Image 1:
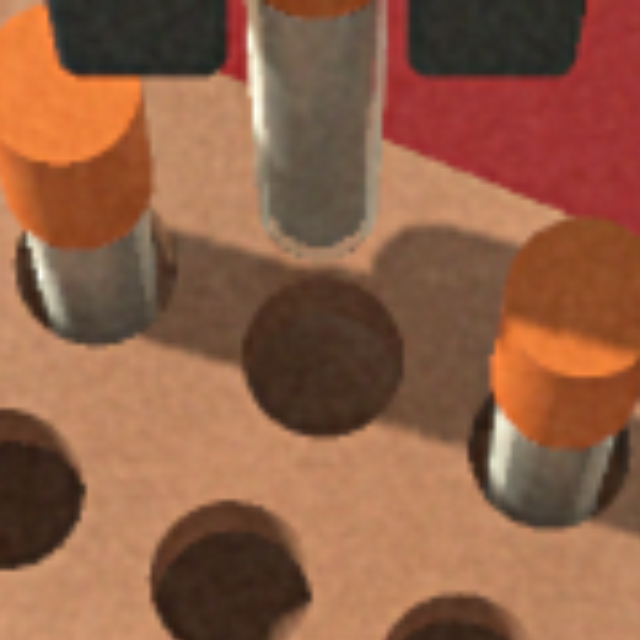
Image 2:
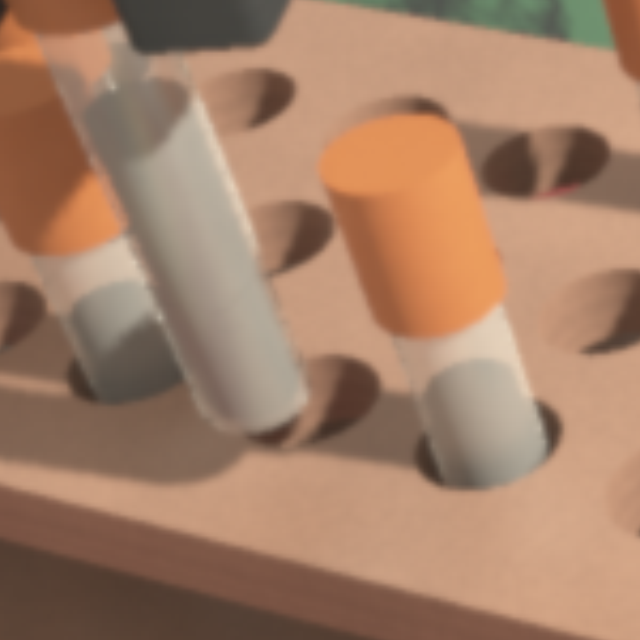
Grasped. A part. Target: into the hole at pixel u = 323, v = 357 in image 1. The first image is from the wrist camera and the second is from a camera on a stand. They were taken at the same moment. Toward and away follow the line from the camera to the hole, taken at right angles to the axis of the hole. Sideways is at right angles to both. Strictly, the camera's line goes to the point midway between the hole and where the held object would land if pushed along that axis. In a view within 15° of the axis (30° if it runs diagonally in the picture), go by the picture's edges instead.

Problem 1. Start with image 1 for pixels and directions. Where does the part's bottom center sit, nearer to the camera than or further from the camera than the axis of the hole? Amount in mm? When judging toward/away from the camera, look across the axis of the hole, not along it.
8.0 mm further
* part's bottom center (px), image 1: (318, 207)
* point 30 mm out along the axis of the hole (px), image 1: (322, 167)
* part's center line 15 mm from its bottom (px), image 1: (317, 104)
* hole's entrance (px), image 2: (308, 399)
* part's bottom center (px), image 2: (259, 402)
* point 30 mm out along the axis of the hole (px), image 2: (180, 79)
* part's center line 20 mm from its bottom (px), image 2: (168, 185)
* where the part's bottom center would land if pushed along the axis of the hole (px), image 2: (285, 465)
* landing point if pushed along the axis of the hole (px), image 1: (318, 246)

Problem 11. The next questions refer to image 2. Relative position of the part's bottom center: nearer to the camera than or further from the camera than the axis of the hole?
nearer

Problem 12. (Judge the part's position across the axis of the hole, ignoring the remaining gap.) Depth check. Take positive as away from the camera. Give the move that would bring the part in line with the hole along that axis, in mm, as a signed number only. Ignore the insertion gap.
+7.2
